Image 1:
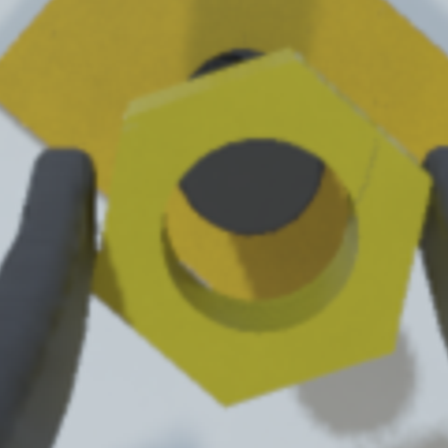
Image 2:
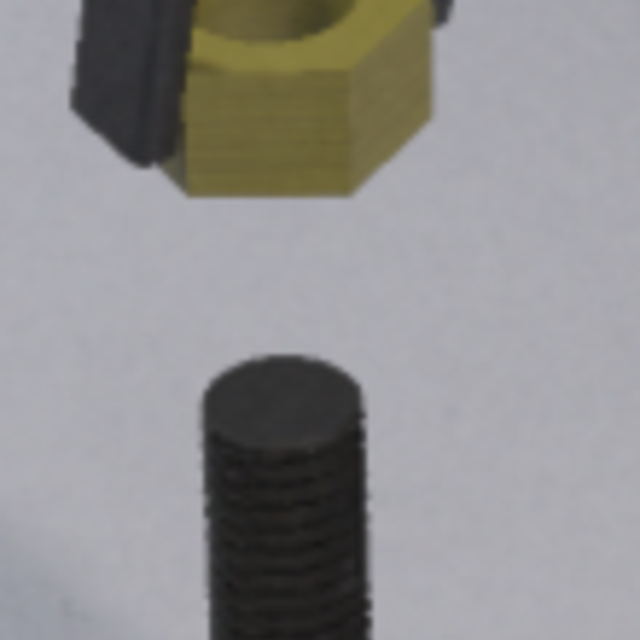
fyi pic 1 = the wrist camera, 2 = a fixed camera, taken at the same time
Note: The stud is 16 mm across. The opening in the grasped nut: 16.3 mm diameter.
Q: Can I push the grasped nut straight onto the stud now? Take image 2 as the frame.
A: Yes. It's lined up and straight, so slide it straight on.
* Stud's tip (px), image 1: (249, 163)
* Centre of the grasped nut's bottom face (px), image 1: (256, 210)
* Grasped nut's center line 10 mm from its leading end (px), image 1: (259, 228)
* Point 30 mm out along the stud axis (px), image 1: (256, 208)
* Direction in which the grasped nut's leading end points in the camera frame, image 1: [0.00, -0.14, 0.99]
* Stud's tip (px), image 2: (282, 398)
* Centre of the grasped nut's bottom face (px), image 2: (272, 122)
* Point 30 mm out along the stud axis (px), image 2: (272, 130)
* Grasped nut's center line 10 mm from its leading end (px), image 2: (269, 29)
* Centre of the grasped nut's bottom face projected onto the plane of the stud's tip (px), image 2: (282, 398)
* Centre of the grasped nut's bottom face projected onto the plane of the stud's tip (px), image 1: (249, 164)
